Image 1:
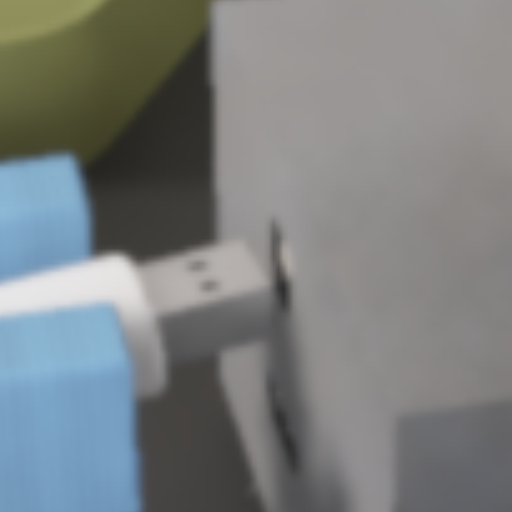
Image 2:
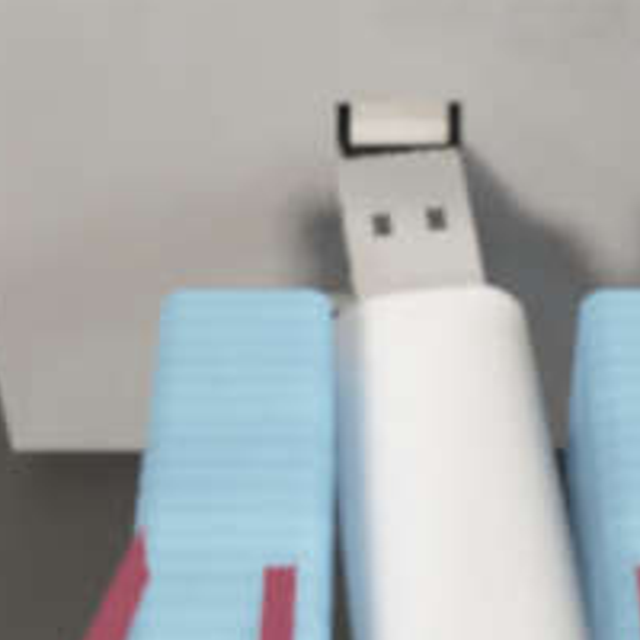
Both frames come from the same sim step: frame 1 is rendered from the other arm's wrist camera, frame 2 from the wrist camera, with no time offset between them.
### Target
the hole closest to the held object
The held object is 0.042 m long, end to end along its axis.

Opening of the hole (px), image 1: (281,269)
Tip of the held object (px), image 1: (262,291)
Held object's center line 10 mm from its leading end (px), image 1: (163,317)
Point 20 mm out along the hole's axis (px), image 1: (74,297)
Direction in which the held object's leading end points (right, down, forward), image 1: [0.95, -0.24, 0.20]
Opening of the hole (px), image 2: (399,140)
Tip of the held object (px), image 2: (397,185)
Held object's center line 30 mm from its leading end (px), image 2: (467,619)
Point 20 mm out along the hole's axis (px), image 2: (400,396)
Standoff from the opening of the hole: 2 mm
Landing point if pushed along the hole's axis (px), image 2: (397,164)
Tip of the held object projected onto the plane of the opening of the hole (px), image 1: (280,289)

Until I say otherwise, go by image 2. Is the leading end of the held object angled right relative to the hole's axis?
No

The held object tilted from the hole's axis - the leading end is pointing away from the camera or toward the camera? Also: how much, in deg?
Toward, 3 deg

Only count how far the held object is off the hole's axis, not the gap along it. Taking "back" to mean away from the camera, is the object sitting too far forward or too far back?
too far back

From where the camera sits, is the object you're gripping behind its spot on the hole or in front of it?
Behind
